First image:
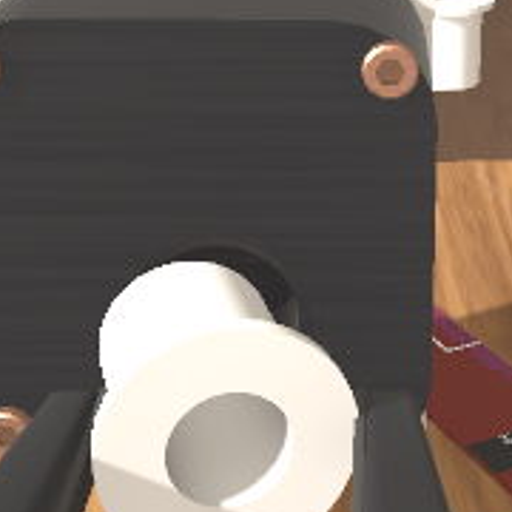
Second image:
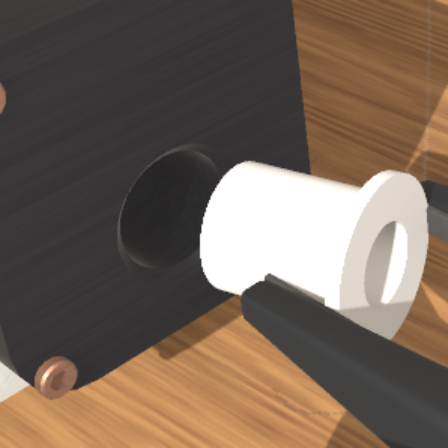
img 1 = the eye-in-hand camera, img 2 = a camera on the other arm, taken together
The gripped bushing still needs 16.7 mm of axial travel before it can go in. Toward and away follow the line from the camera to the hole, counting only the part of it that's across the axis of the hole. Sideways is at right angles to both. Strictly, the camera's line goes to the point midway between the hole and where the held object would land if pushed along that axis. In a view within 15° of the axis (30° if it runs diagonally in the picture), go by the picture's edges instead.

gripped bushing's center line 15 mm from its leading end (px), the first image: (212, 406)
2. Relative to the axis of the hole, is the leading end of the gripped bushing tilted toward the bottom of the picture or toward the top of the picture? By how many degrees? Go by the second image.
13.8 deg down
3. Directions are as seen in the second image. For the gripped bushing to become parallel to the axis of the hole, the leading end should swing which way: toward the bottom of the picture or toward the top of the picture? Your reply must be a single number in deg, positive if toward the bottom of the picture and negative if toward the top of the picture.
-13.8
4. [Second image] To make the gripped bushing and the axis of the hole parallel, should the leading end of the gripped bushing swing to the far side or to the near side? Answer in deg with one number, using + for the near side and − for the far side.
-9.7
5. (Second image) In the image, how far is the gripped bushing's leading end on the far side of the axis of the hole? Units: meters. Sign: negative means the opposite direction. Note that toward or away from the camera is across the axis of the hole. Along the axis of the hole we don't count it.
-0.0061
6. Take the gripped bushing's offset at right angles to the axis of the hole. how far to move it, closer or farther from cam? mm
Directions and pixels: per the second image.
farther, 6.1 mm
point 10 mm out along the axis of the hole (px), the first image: (209, 364)
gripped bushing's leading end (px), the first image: (186, 341)
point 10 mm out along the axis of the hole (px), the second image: (222, 240)
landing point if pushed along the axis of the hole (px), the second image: (165, 182)
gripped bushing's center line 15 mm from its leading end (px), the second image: (330, 250)
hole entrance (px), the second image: (180, 214)
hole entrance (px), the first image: (218, 324)
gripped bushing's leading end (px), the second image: (239, 226)
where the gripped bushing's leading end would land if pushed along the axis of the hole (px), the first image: (203, 275)
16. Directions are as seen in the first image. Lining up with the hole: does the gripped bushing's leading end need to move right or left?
right
